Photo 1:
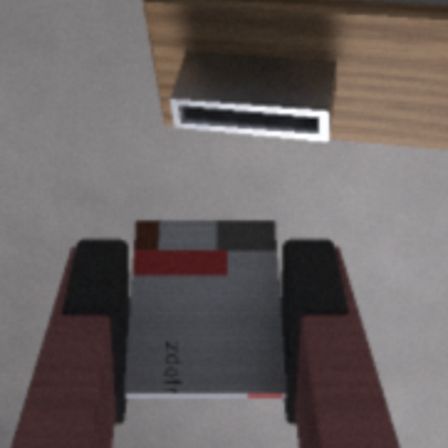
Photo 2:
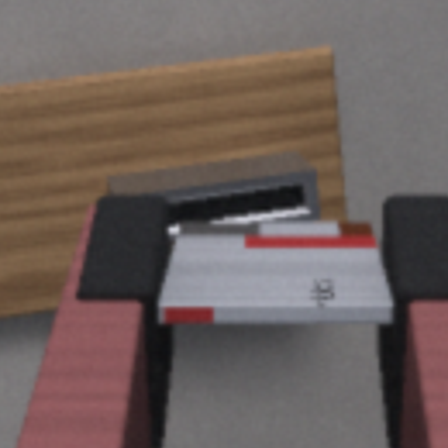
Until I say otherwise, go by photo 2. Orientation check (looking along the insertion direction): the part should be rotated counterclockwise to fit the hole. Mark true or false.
True
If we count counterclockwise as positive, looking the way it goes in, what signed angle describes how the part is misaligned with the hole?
-5°
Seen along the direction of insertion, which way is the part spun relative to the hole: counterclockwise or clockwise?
It's spun clockwise.
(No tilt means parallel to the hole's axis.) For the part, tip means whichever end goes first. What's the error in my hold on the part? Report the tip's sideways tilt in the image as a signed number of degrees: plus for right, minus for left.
12°
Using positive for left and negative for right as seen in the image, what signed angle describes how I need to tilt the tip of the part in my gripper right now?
12°
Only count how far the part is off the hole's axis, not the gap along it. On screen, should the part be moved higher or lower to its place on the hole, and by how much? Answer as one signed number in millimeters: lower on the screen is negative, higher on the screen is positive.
-2.8 mm
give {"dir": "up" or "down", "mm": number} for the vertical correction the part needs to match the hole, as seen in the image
{"dir": "down", "mm": 2.8}
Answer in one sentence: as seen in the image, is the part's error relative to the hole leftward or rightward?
Its error is rightward.
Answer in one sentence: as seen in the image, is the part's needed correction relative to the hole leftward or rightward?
Its needed correction is leftward.
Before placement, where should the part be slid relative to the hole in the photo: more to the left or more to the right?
It should be slid more to the left.
